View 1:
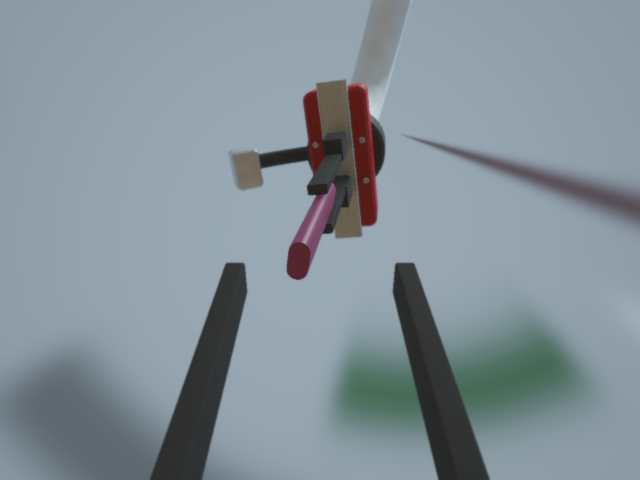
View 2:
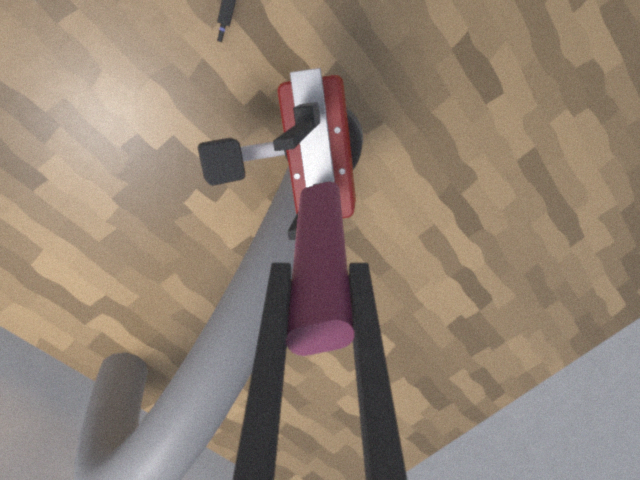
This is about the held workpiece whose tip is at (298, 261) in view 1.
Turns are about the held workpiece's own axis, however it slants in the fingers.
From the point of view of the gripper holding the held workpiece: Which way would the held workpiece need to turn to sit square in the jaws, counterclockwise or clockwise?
Clockwise
